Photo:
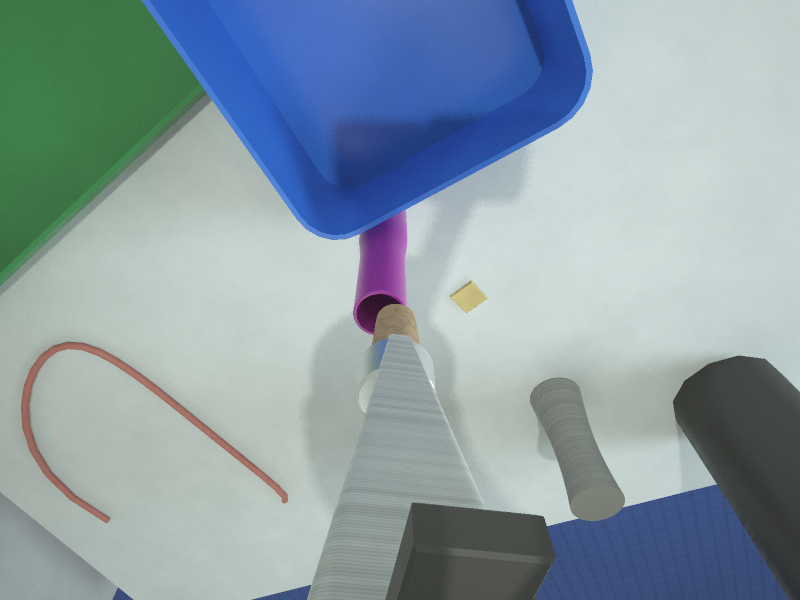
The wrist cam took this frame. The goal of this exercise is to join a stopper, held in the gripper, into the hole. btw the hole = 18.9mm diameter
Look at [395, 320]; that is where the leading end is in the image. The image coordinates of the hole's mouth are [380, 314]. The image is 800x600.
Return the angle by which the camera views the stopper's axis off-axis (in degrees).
33 degrees
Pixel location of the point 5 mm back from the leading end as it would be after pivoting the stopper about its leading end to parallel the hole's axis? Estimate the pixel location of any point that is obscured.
[395, 327]
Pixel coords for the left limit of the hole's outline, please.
[356, 314]
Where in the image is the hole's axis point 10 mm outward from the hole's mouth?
[379, 328]
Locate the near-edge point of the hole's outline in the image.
[380, 294]
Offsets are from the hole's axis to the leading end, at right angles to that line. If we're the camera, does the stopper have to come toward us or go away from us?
toward us
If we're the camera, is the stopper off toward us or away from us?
away from us
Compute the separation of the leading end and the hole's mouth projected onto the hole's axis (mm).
2.5 mm
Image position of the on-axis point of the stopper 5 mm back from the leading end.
[395, 327]
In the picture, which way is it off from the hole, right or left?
right
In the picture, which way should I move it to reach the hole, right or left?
left
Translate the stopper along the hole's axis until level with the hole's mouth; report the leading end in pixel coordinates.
[395, 316]
